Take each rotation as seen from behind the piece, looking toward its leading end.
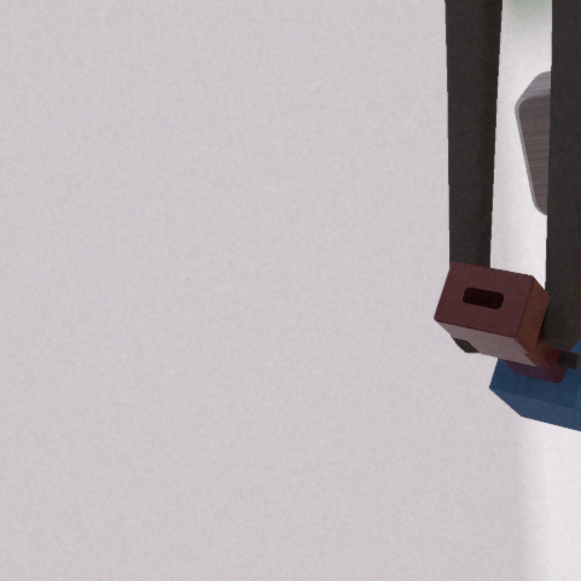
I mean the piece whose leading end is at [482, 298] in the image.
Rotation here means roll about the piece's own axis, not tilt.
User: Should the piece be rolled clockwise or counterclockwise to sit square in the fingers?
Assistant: clockwise

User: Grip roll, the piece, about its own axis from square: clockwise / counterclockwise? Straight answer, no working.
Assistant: counterclockwise
